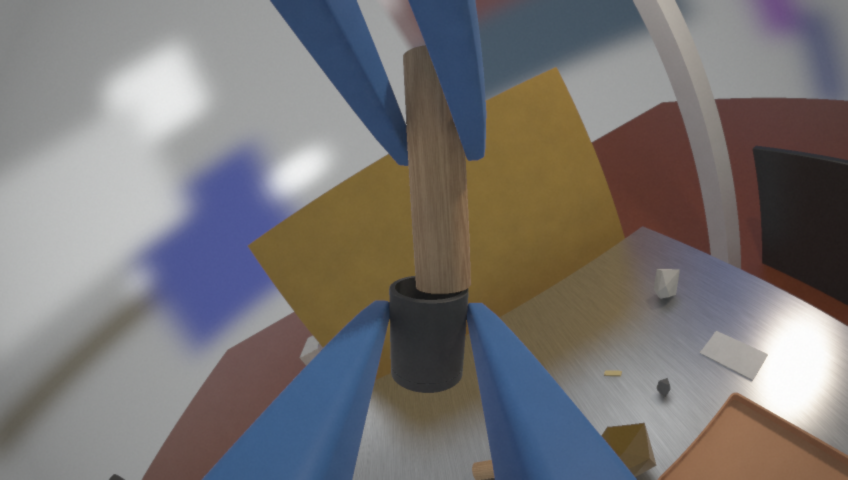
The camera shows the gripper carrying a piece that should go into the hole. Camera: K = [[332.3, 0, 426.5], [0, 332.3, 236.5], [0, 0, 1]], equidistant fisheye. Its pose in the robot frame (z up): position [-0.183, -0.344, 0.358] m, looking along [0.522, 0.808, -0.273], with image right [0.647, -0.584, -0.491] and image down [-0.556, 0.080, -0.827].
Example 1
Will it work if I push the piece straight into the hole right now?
No. Swing the piece's tail end 5° right and 3° toward the camera, pivoting on its tip. Move the piece 6.1 mm left. Then push it straight in.
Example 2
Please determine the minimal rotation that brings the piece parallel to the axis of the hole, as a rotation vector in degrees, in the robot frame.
[5, 2, -2]
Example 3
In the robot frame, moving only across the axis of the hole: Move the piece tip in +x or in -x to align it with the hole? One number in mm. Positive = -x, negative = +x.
3.5
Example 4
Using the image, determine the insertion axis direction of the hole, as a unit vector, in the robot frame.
[-0.45, 0.25, -0.85]
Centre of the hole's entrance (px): [428, 287]
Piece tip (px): [443, 285]
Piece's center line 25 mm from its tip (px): [440, 226]
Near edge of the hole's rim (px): [427, 299]
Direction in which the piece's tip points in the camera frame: [0.06, 0.99, 0.15]
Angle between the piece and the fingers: 46°
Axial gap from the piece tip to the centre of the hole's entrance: 1.2 mm
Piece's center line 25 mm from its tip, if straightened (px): [445, 226]
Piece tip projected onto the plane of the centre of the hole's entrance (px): [443, 287]
